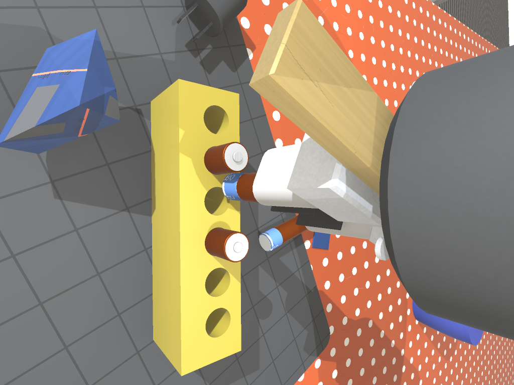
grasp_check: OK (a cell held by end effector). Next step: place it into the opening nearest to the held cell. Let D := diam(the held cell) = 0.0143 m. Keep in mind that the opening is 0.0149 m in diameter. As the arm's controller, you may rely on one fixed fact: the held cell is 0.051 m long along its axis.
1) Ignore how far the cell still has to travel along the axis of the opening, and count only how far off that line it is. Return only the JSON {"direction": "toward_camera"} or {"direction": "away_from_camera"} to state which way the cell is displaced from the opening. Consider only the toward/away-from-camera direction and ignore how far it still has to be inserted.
{"direction": "away_from_camera"}

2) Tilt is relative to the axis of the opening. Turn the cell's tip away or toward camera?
away

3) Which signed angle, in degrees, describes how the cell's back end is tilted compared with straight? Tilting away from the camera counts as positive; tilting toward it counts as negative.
+5°

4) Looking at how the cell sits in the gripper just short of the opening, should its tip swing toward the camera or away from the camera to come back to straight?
Its tip should swing 5° away from the camera.

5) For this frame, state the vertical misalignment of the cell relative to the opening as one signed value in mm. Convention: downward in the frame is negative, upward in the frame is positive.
+8 mm

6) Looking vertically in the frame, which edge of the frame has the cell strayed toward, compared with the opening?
The top edge
